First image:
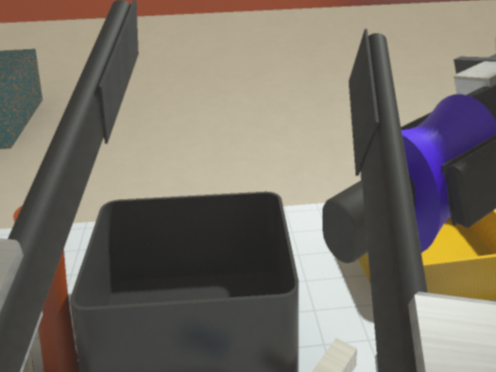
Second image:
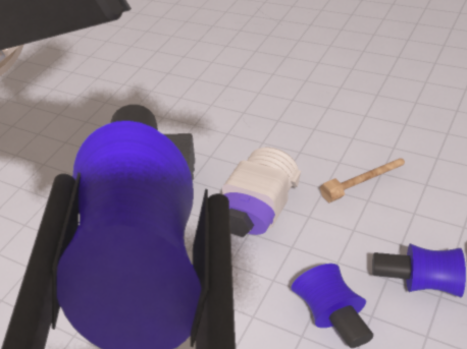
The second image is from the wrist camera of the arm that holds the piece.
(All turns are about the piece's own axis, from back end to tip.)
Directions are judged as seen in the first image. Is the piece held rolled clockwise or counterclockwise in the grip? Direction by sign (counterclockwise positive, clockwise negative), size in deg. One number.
-15

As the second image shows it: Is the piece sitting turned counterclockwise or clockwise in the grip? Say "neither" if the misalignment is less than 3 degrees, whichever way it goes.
counterclockwise

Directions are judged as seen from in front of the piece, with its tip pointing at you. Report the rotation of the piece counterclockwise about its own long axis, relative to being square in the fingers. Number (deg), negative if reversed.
-15
